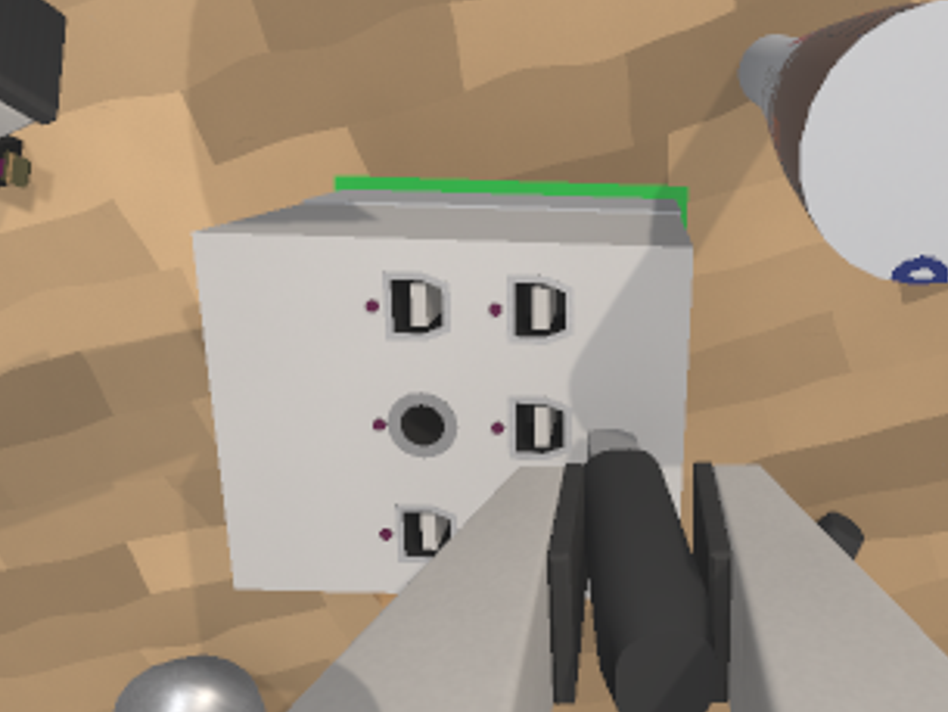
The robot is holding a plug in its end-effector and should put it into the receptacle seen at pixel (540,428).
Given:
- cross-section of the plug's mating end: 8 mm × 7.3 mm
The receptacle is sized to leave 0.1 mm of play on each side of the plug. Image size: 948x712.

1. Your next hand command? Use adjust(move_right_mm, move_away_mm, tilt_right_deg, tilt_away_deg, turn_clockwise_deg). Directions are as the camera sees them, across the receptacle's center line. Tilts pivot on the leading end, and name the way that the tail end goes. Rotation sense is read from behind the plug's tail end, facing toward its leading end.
adjust(-11.4, -1.1, -8, 1, 2)

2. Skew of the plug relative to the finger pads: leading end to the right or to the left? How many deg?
Left, 8 degrees
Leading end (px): [611, 452]
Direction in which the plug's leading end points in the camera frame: [-0.14, -0.25, 0.96]
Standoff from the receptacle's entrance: 0.0016 m
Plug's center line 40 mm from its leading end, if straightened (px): [599, 620]
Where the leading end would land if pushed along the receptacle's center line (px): [611, 447]
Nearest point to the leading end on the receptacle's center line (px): [539, 432]
